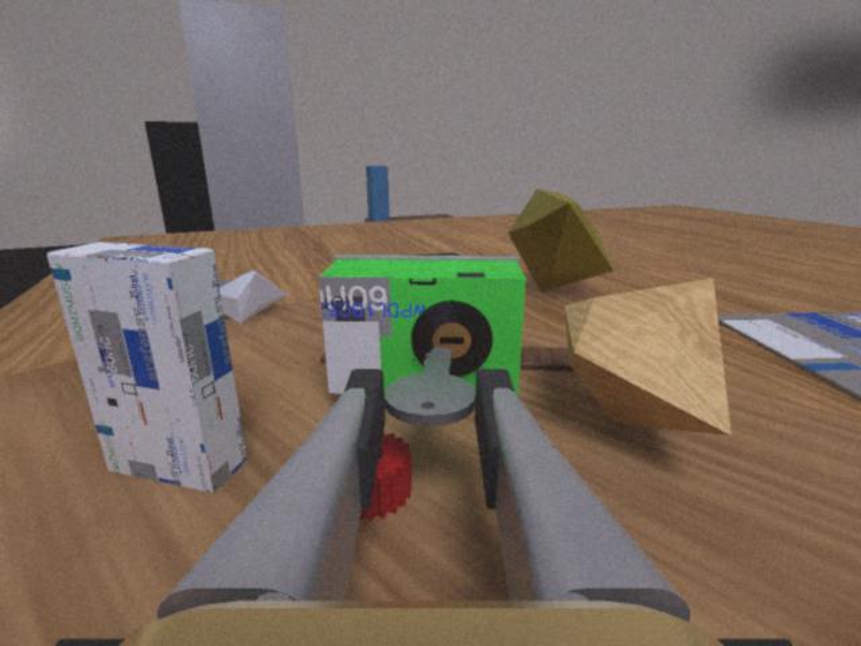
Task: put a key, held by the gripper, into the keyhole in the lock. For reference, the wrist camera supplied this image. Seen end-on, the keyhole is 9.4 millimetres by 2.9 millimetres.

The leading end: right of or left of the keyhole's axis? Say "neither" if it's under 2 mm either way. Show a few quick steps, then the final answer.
Leading end at (439, 349), keyhole at (451, 340)
Gap along the axis ≈ 10.7 mm
Pushed straight in, it lands at (440, 338)
Its miss has a component of 11.3 px left
Scale that way ≈ 2.59 px/mm
Offset = 11.3 / 2.59 = 4.4 mm
Final answer: Left
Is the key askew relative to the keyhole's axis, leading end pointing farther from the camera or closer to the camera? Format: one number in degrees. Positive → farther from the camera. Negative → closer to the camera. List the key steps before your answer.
Leading end at (439, 349)
50 mm back along its center line: (425, 420)
If it were straight, that would be at (433, 425)
The difference has a component of 4.8 px closer to the camera
At about 3.27 px/mm, that's 4.8 / 3.27 = 1.5 mm
Its rear end leans asin(1.5 / 50) = 2° that way, so its leading end points farther from the camera
Final answer: +2
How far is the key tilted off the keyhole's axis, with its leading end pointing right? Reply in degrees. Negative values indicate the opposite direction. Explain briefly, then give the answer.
Leading end at (439, 349)
50 mm back along its center line: (425, 420)
If it were straight, that would be at (433, 425)
The difference has a component of 7.9 px left
At about 3.79 px/mm, that's 7.9 / 3.79 = 2.1 mm
Its rear end leans asin(2.1 / 50) = 2° that way, so its leading end points right
Final answer: +2
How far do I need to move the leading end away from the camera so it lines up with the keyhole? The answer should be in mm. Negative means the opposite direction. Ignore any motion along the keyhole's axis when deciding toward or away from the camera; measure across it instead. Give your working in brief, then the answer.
Leading end at (439, 349), keyhole at (451, 340)
Gap along the axis ≈ 10.7 mm
Pushed straight in, it lands at (440, 338)
Its miss has a component of 1.6 px closer to the camera
Scale that way ≈ 2.39 px/mm
Offset = 1.6 / 2.39 = 0.7 mm
Final answer: +0.7
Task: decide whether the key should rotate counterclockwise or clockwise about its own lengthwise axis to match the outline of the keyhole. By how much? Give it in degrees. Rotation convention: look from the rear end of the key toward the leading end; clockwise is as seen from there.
0 degrees
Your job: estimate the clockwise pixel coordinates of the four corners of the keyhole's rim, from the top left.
(439, 337), (463, 337), (463, 344), (439, 343)
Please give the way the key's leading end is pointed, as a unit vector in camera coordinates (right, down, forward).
[0.08, -0.31, 0.95]
